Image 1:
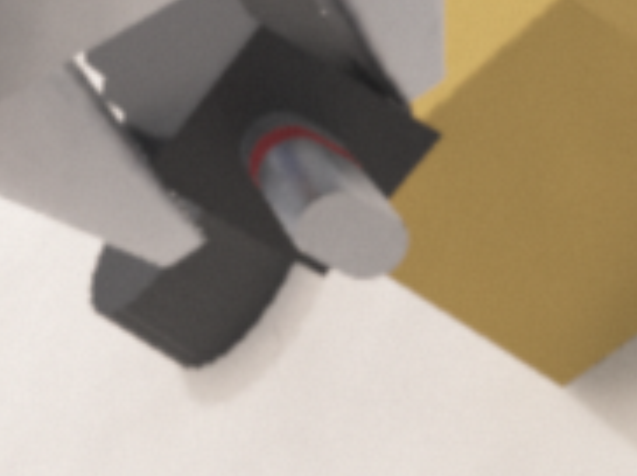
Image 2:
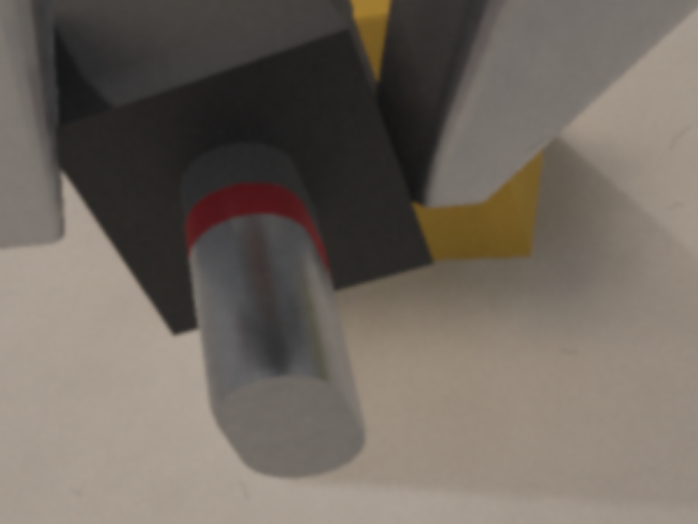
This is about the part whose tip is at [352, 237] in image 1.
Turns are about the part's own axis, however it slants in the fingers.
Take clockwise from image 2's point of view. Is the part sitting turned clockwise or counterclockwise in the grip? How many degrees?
counterclockwise, 22°

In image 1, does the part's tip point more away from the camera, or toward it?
toward

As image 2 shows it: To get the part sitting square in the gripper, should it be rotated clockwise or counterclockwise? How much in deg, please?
clockwise, 22°

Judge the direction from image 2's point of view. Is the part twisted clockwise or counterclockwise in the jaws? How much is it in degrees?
counterclockwise, 22°
